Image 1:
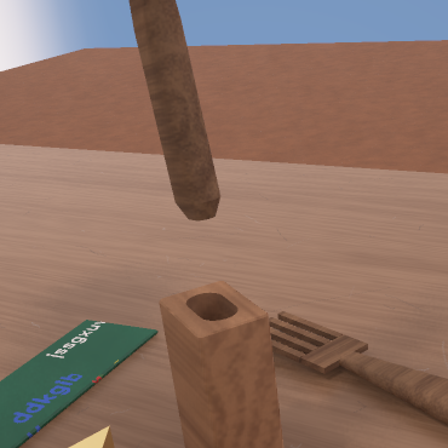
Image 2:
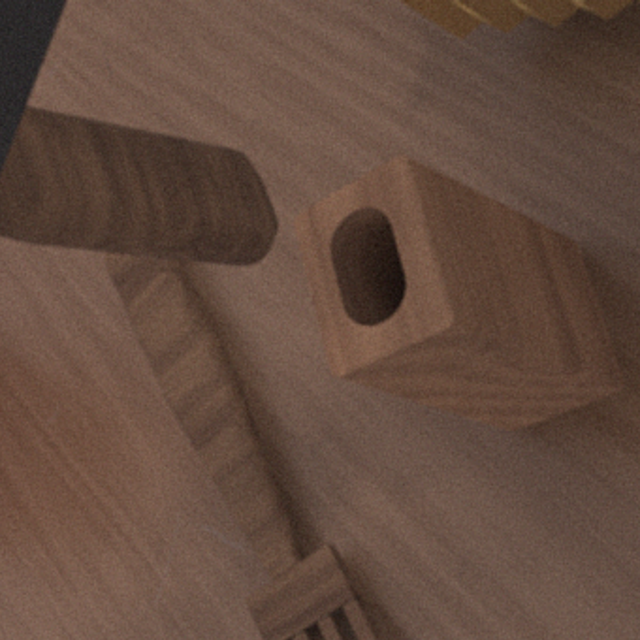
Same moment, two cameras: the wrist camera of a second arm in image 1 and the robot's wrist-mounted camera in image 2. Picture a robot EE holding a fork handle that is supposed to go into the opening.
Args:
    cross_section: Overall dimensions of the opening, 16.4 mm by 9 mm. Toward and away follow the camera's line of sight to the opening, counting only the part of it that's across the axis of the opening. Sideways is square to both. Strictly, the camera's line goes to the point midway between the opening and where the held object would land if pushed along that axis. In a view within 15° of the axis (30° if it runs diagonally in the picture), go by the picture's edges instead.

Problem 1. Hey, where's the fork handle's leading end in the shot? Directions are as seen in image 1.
(201, 217)
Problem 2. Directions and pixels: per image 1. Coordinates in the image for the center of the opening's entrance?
(211, 306)
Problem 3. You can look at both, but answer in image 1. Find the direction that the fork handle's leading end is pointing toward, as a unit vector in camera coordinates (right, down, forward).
[0.21, 0.94, 0.27]
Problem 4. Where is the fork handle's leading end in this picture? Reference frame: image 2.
(256, 210)
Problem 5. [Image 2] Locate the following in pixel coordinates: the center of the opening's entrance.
(367, 266)
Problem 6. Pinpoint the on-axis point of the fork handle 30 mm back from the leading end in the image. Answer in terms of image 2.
(93, 184)
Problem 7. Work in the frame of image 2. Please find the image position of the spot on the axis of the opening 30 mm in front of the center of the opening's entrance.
(216, 206)
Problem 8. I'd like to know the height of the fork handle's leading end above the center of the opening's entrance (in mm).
22.0 mm
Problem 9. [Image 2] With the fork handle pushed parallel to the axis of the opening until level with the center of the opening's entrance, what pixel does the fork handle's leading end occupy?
(363, 254)
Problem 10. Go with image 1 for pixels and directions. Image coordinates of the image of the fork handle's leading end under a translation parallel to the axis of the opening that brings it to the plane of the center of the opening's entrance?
(215, 308)
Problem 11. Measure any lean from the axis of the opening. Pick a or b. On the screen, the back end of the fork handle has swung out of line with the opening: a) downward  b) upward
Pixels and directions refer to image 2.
a
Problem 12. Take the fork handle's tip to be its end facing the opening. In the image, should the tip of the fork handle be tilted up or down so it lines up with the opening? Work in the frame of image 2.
down
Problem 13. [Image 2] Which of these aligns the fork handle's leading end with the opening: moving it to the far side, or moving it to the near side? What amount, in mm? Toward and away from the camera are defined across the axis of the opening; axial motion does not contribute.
Near side, 1.4 mm
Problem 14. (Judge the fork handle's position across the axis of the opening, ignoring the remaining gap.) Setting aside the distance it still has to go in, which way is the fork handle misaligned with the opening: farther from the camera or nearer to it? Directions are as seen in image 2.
Farther
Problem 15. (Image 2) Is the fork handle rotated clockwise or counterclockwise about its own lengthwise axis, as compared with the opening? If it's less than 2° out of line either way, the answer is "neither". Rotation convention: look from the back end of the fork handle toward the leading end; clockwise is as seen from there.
neither
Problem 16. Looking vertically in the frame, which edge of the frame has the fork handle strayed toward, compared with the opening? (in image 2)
The top edge
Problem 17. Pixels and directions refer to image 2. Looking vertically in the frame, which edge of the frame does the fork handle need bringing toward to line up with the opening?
The bottom edge
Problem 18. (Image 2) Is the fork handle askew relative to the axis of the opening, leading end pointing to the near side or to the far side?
Far side
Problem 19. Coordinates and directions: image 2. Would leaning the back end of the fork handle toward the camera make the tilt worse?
Yes
